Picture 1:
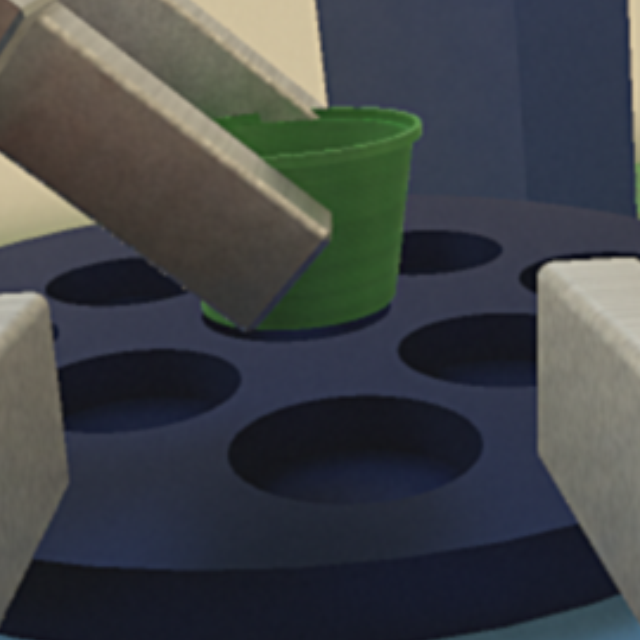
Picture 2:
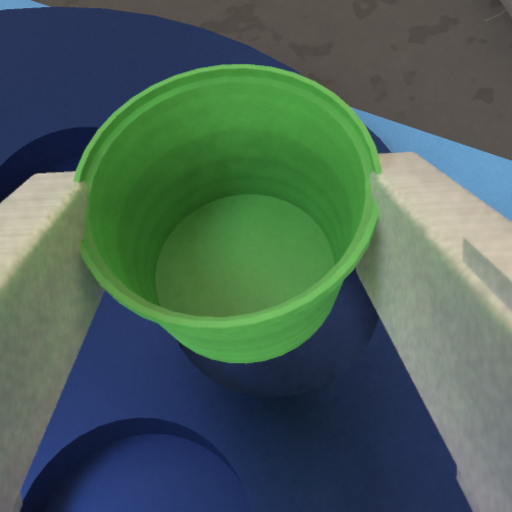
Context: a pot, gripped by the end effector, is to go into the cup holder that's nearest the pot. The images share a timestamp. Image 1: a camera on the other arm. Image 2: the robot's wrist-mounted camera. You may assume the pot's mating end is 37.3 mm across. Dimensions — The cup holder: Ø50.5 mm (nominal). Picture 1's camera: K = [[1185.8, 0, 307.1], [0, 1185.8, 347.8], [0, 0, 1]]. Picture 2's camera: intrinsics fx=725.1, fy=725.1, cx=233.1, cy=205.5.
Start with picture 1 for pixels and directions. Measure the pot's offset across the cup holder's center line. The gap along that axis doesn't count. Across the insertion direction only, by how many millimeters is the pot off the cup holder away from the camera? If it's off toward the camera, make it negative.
+5.0 mm

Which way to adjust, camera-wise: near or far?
Near.

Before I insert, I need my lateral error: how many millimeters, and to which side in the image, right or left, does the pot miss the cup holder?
9.2 mm, left

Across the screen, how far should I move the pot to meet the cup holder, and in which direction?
9.2 mm to the right
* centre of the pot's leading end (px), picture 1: [298, 297]
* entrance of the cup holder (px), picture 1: [354, 444]
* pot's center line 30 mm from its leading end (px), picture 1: [285, 142]
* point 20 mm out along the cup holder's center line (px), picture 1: [349, 349]
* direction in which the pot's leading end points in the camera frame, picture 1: [0.08, 0.94, 0.34]
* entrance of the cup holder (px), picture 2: [272, 292]
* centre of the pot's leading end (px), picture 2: [244, 272]
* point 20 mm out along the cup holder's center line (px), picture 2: [265, 251]
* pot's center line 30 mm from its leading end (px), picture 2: [224, 188]
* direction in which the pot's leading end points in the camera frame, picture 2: [0.12, 0.53, 0.84]
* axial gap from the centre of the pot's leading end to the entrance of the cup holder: 29.5 mm
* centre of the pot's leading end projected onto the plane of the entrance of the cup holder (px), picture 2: [258, 331]
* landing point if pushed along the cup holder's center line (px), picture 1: [308, 436]
